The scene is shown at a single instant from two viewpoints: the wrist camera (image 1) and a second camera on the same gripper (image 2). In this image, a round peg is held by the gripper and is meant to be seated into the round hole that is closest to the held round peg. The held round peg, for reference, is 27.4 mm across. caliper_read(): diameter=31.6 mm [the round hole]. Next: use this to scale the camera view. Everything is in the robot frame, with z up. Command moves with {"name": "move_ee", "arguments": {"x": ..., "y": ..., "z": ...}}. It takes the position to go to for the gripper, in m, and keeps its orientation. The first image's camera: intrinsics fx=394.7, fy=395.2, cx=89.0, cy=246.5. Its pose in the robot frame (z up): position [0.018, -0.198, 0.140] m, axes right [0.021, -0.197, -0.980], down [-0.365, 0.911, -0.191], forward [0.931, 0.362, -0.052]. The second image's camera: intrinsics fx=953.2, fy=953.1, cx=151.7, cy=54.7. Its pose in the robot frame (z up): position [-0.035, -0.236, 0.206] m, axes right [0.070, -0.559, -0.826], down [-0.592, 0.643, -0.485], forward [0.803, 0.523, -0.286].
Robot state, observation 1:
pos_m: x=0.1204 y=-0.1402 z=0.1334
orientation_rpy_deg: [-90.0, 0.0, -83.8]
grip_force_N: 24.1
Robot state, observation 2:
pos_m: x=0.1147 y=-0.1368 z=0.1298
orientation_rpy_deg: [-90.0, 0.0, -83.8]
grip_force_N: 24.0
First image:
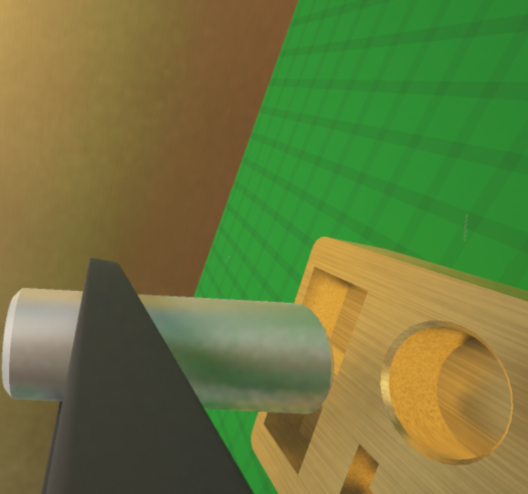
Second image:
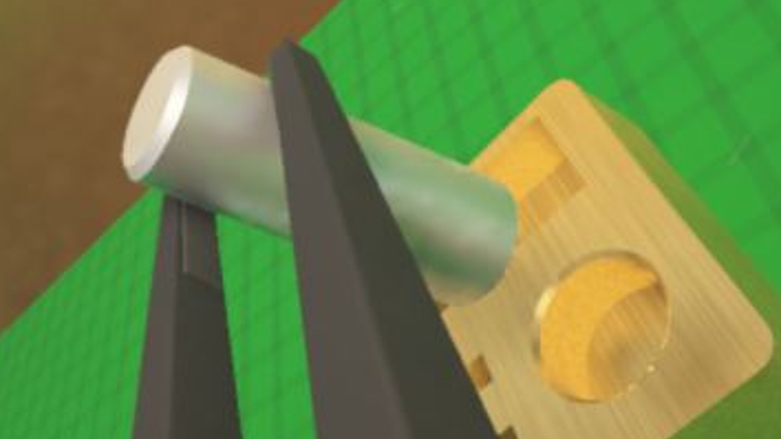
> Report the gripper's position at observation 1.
x=0.1204 y=-0.1402 z=0.1334

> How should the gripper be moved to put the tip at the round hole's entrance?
{"name": "move_ee", "arguments": {"x": 0.1104, "y": -0.1373, "z": 0.0976}}
